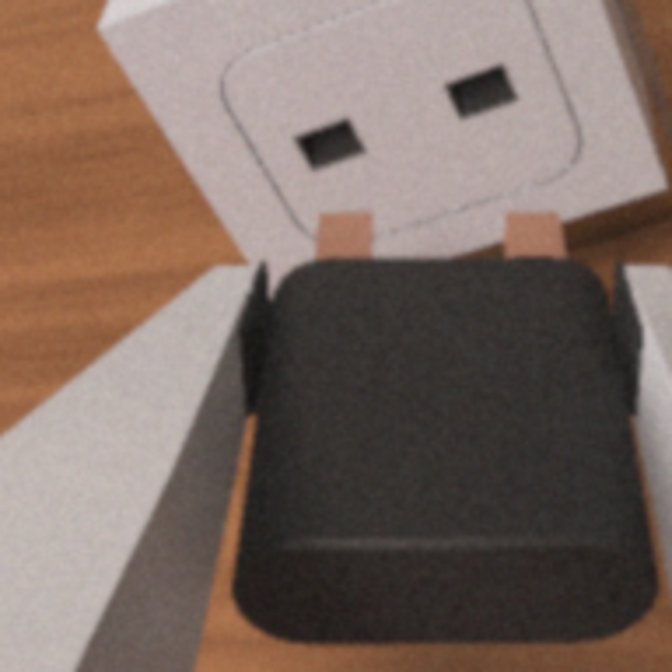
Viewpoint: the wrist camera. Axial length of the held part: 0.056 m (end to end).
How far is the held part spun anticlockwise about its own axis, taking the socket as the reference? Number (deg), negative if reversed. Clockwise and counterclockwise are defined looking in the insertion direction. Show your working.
Across its tip, its midline runs from (320, 224) to (557, 222)
Matched to the socket, that would run from (331, 260) to (551, 185)
So it's rolled about 22° clockwise
Answer: -22

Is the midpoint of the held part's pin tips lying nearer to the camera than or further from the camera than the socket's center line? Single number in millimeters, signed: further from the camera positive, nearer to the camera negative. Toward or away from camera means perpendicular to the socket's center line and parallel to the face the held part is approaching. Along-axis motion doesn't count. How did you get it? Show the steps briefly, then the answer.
Tip at (439, 223), socket at (404, 119)
Gap along the axis ≈ 24.2 mm
Pushed straight in, it lands at (439, 113)
Its miss has a component of 6.7 px nearer to the camera
Scale that way ≈ 6.39 px/mm
Offset = 6.7 / 6.39 = 1.0 mm
Answer: -1.0

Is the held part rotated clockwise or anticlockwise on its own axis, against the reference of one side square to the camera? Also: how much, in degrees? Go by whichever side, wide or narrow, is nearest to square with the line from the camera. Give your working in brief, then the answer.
Across its tip, its midline runs from (320, 224) to (557, 222)
Square to the camera, that would run from (320, 225) to (557, 221)
So it's rolled about 1° clockwise
Answer: clockwise, 1°

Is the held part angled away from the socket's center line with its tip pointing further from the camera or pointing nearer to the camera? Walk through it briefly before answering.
If it were straight, the held part would be seen about 37° from end-on
It's seen about 35° from end-on
Its back end leans 37 - 35 = 2° nearer to the camera, so its tip points further from the camera
Answer: further
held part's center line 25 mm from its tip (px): (441, 360)
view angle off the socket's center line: 33°
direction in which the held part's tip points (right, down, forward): [-0.01, -0.63, 0.78]
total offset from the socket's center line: 4.7 mm
